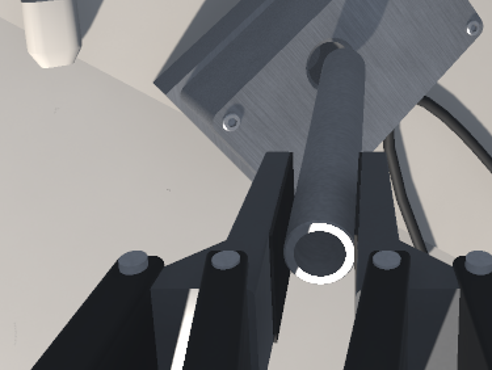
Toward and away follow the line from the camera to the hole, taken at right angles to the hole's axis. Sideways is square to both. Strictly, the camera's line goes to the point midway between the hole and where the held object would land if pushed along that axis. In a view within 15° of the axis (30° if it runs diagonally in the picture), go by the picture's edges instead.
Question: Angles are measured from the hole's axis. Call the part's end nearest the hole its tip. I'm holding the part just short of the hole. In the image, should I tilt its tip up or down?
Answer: Down
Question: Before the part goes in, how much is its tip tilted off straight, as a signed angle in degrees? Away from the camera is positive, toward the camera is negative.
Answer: +24°
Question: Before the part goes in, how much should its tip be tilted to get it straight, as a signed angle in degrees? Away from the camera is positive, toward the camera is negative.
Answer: -24°
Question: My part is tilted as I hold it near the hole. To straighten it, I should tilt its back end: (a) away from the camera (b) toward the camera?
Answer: a
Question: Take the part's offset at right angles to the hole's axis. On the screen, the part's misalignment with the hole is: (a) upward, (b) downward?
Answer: (a) upward
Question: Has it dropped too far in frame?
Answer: No
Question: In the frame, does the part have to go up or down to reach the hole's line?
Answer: It has to go down in the frame.
